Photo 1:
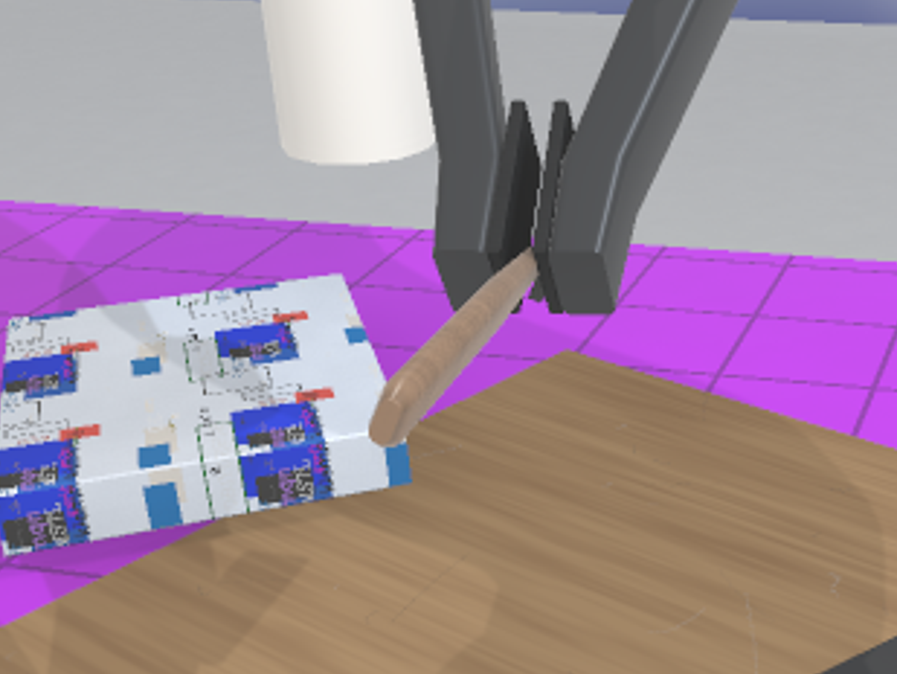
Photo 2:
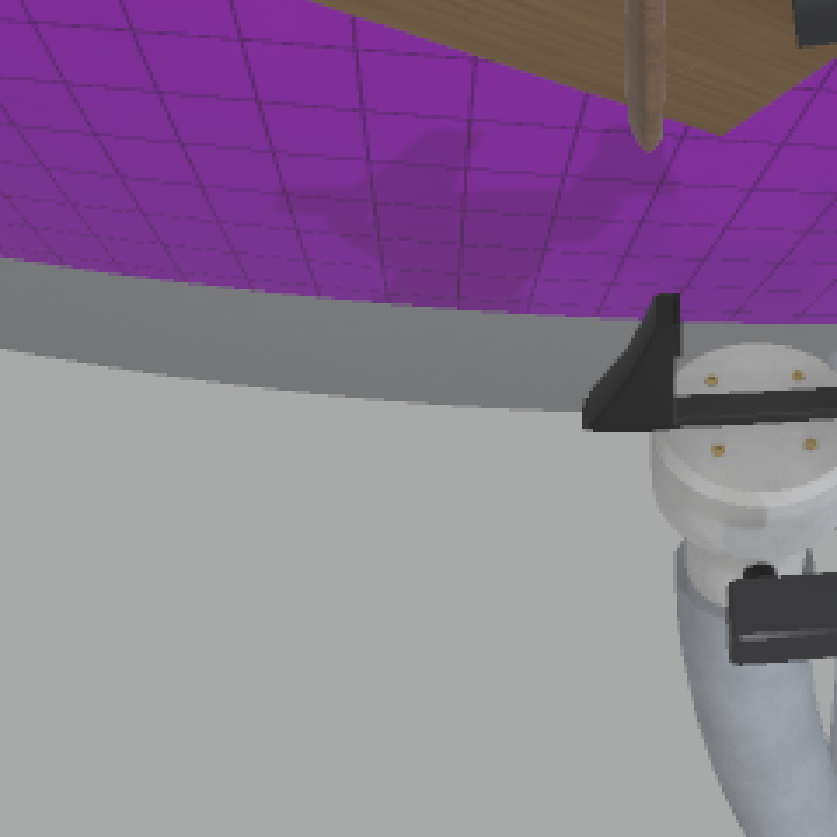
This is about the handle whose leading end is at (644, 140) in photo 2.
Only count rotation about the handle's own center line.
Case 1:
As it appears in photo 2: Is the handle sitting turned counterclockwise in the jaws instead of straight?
Yes

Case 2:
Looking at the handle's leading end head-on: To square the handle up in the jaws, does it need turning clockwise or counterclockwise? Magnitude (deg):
Counterclockwise, 25.1°
